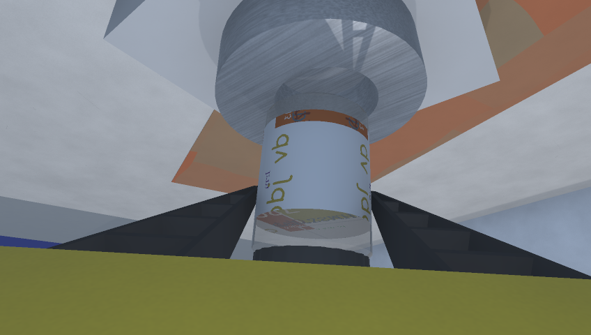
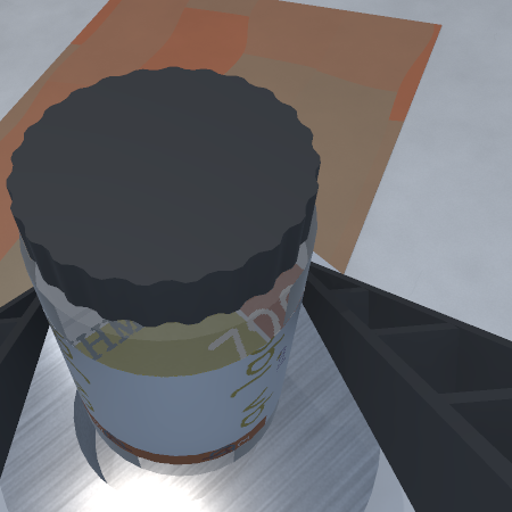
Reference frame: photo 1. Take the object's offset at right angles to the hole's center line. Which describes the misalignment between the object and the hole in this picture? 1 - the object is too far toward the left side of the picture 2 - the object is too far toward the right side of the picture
1

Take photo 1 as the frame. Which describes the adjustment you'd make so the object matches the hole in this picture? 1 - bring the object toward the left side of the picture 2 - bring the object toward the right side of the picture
2

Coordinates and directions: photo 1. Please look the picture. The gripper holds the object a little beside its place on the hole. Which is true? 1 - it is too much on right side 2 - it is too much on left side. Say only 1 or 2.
2

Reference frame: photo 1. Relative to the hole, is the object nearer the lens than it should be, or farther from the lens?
Farther

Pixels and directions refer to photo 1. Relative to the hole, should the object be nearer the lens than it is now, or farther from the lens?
Nearer

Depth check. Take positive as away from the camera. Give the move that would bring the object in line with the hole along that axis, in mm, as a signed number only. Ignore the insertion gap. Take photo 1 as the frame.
-2.8

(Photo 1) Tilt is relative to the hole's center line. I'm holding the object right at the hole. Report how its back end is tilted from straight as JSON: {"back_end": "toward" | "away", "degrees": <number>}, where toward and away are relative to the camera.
{"back_end": "away", "degrees": 3}

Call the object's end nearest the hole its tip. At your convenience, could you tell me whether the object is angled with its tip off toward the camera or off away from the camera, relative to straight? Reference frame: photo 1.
Toward

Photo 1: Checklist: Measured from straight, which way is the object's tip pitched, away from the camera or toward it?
The tip is pitched 3° toward the camera.

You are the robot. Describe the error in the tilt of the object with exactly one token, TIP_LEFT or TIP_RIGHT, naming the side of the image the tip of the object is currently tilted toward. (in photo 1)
TIP_RIGHT

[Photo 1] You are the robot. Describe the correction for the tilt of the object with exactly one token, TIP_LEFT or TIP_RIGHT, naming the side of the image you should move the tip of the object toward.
TIP_LEFT

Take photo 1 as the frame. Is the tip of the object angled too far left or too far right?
Too far right
